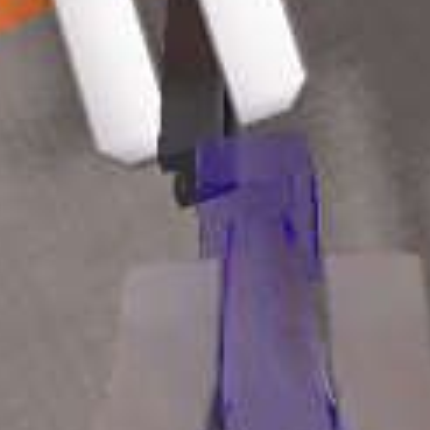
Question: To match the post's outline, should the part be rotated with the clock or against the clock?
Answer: against

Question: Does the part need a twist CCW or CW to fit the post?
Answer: It needs an 18° twist CCW.

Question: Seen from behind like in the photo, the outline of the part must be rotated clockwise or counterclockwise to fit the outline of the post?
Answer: counterclockwise

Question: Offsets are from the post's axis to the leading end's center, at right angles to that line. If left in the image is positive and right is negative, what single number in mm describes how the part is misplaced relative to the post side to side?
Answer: -5 mm

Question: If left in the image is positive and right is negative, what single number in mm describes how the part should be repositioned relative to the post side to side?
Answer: +5 mm

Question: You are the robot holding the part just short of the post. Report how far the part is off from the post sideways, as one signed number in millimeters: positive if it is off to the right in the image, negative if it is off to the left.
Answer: +5 mm

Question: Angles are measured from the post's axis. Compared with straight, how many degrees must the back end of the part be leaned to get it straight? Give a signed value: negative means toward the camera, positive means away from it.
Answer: +3°

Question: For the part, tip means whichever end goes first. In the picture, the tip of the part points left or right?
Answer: left

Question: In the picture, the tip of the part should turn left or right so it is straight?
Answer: right
